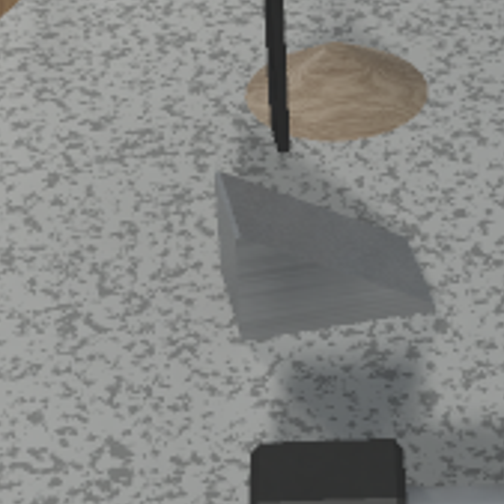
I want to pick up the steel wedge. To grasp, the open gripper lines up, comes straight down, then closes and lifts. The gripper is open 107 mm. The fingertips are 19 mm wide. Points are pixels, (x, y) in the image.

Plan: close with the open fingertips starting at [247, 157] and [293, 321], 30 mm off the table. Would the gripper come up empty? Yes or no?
No
